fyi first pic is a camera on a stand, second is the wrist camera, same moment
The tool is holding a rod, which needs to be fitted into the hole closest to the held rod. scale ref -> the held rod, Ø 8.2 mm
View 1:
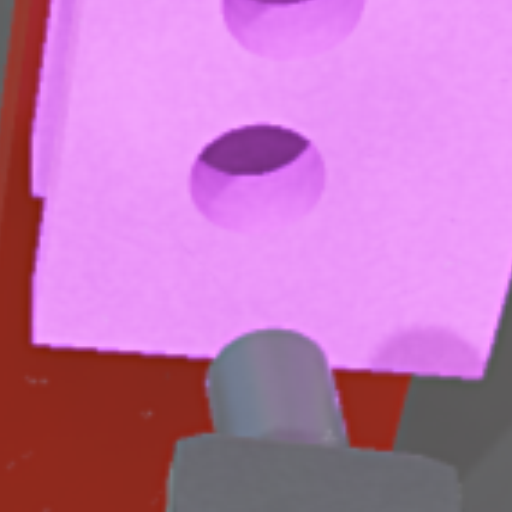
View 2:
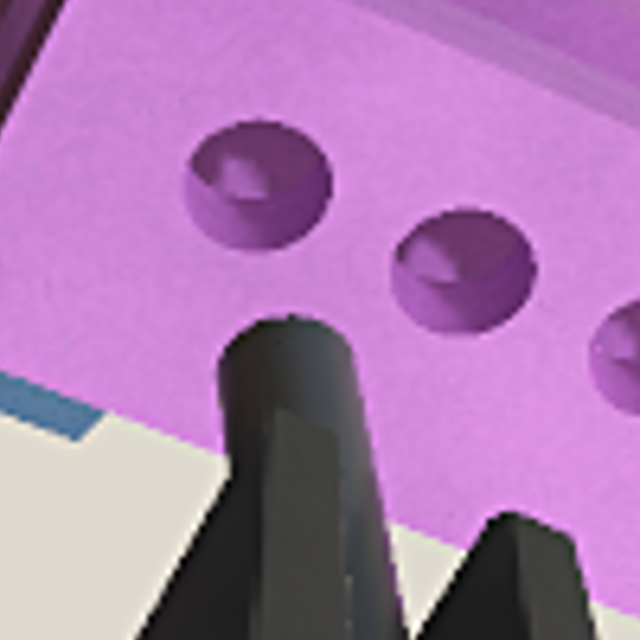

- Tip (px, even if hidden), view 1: [267, 372]
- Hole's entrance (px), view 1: [257, 180]
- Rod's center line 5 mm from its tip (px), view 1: [276, 415]
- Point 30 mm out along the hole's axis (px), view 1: [286, 444]
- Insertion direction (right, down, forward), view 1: [0.09, -0.66, 0.74]
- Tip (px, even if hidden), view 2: [285, 366]
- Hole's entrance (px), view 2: [257, 187]
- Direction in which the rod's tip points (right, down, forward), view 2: [-0.09, -0.63, 0.77]
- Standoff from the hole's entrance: 23 mm
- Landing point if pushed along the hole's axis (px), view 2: [268, 178]
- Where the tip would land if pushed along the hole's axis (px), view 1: [246, 175]
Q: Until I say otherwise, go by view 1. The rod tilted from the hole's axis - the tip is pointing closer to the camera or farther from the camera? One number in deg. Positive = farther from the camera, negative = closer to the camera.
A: 4
